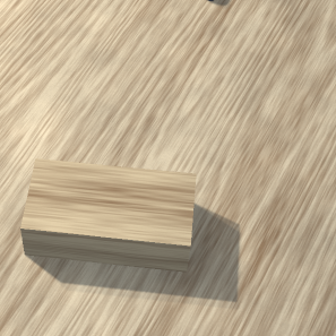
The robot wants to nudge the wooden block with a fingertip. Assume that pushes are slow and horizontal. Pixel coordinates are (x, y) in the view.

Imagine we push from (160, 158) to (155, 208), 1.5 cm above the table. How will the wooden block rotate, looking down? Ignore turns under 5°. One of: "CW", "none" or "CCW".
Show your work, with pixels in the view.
In the view, it goes mostly down.
The center of mass is at (110, 214).
The push's line passes right of the center of mass.
Pushing down, right of the center of mass, turns it clockwise.
Answer: CW
